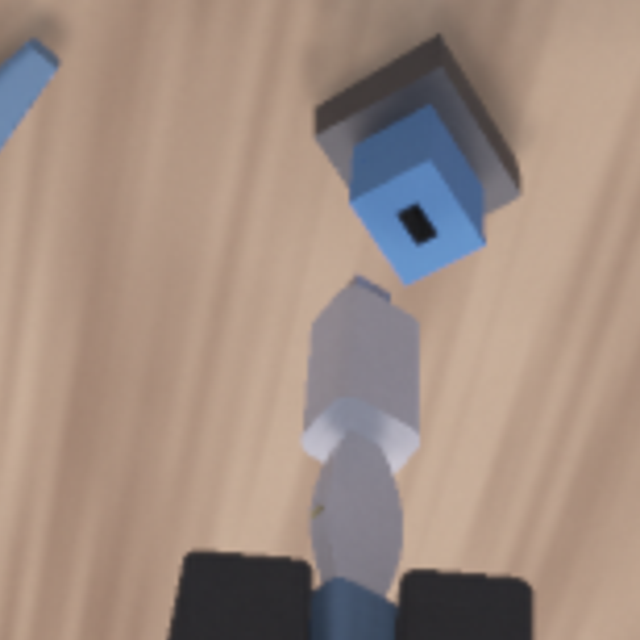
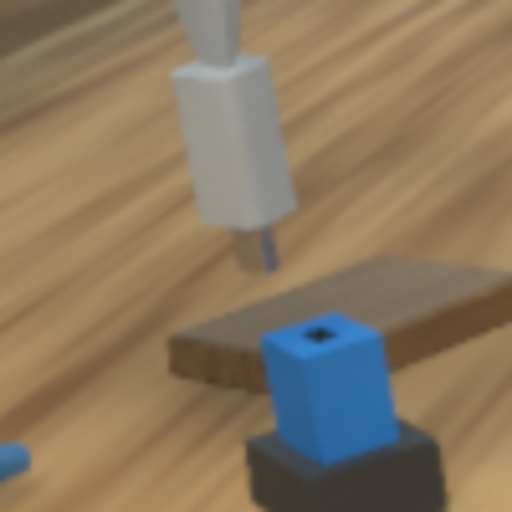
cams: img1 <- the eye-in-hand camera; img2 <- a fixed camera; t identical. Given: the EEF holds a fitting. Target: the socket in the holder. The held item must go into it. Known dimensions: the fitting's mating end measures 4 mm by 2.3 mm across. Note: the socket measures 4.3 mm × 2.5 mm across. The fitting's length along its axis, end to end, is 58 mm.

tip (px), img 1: (367, 290)
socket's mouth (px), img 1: (417, 224)
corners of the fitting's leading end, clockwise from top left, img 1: (356, 272), (391, 292), (377, 309), (342, 288)
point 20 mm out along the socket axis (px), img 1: (415, 340)
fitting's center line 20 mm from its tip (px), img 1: (361, 427)
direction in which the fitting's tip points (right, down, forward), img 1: [0.06, -0.66, 0.75]
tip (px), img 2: (259, 269)
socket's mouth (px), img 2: (319, 335)
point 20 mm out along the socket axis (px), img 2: (284, 149)
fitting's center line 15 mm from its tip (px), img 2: (232, 131)
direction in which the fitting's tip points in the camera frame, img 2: [0.19, 0.96, 0.22]
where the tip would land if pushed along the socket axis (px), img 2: (274, 347)
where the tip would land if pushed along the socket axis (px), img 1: (369, 244)

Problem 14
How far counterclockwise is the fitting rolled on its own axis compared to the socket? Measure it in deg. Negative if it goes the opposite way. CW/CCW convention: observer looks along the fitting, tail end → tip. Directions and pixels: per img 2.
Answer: +24

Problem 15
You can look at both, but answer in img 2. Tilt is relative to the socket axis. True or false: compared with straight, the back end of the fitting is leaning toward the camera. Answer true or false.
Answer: true

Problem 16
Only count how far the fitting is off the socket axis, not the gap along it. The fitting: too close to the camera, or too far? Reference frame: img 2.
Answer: Too close

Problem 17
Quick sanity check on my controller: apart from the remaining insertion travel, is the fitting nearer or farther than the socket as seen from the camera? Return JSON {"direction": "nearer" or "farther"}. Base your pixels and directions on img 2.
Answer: {"direction": "nearer"}

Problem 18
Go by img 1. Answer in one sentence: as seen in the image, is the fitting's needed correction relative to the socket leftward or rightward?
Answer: Its needed correction is rightward.

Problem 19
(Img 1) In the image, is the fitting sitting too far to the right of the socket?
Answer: No

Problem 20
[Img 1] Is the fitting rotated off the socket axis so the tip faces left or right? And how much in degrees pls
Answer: 0°
